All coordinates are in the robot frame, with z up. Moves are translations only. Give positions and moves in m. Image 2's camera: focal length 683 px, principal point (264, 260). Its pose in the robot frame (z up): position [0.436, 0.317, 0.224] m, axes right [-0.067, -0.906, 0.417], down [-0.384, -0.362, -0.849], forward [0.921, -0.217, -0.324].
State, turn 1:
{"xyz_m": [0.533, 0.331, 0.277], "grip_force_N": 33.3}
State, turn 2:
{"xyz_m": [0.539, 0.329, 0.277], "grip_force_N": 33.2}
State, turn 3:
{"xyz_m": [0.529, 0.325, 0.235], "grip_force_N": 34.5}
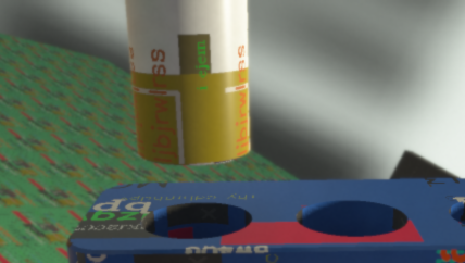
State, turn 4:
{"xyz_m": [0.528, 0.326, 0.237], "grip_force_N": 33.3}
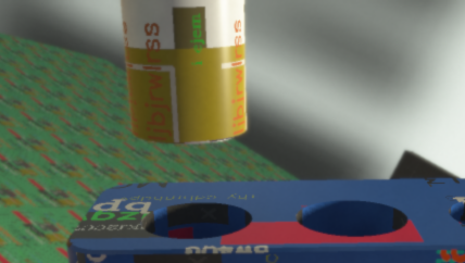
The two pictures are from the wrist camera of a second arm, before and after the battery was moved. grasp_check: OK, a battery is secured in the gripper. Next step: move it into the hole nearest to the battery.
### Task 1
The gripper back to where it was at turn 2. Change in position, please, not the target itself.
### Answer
[0.011, 0.003, 0.040]

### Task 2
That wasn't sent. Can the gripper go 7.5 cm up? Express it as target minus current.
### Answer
[0.000, 0.000, 0.075]
